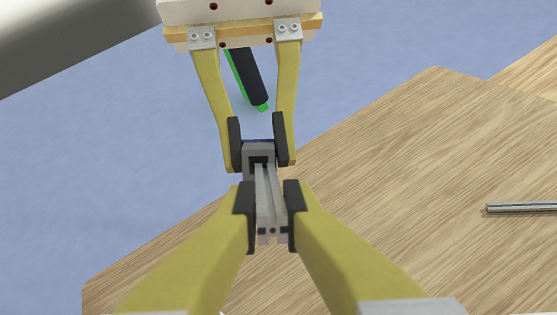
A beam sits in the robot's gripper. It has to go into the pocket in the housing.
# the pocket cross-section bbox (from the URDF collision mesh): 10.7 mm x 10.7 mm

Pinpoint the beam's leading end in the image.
(264, 172)

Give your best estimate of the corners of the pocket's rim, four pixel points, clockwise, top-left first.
(248, 156), (268, 155), (268, 174), (249, 175)

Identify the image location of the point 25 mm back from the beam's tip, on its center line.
(266, 188)

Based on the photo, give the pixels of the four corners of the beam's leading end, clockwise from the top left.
(254, 163), (274, 162), (274, 181), (255, 182)

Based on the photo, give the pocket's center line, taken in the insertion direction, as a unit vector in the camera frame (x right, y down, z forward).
[-0.04, -0.23, 0.97]

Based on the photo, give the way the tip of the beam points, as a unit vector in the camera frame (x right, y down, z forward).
[-0.08, -0.24, 0.97]

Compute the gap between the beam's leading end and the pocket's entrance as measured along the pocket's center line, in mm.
8.8 mm

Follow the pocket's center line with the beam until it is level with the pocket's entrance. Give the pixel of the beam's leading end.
(264, 167)

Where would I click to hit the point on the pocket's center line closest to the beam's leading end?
(258, 170)

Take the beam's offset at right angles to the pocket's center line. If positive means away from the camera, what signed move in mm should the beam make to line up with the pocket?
-1.1 mm

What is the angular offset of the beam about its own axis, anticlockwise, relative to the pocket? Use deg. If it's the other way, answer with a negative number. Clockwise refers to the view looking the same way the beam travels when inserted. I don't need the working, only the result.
0

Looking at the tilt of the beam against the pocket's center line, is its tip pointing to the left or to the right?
left

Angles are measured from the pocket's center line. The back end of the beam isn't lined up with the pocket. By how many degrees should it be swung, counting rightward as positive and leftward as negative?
-2°
